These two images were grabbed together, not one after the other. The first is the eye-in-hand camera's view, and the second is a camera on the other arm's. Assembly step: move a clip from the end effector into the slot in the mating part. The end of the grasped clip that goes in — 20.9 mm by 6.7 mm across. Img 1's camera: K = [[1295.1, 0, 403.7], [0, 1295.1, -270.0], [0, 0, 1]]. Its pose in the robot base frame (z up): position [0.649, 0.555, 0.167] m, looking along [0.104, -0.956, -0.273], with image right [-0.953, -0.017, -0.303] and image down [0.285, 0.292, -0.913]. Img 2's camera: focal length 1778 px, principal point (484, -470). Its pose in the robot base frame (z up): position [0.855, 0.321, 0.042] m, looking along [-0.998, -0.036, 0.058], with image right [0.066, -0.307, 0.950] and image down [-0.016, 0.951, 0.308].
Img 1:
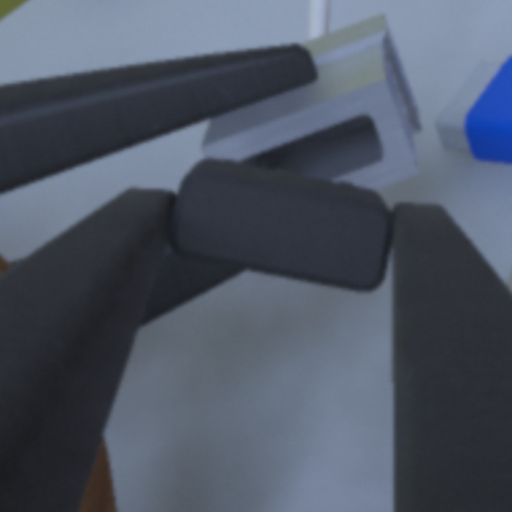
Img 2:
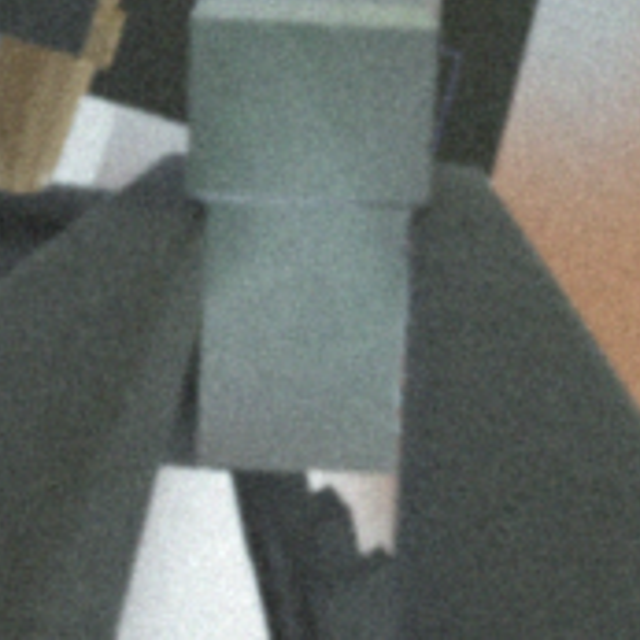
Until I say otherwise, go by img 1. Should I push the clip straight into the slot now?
Not yet. Tilt the clip's rear end 14° further from the camera, pivoting on its tip. Turn it 32° anticlockwise, as seen from its rear end. Shift the clip 3.3 mm to the right and 1.3 mm nearer to the camera. Then slide it straight in.

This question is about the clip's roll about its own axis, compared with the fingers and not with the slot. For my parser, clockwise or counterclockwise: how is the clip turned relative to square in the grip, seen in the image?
clockwise

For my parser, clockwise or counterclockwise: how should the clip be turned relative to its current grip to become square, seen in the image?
counterclockwise

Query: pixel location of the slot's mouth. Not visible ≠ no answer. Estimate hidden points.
(310, 160)

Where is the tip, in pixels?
(284, 195)

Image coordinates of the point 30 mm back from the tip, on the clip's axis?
(282, 221)

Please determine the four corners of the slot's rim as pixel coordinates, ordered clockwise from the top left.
(232, 162), (370, 111), (387, 159), (250, 210)

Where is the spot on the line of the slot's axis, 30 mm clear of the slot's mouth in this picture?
(304, 238)

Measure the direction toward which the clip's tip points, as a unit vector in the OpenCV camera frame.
[-0.08, 0.24, 0.97]

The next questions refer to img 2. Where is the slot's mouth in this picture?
(312, 358)

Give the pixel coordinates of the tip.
(305, 510)

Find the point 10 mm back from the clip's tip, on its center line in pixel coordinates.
(326, 606)

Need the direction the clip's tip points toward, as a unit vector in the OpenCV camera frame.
[-0.16, -0.96, -0.25]

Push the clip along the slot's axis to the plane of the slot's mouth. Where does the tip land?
(311, 384)

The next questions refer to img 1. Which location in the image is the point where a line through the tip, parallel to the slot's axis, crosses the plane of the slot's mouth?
(287, 167)

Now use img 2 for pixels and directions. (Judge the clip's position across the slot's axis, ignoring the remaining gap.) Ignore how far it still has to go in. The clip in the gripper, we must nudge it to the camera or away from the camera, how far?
Away from the camera, 3.5 mm.

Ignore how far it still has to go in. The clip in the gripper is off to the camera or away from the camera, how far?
To the camera, 3.5 mm.
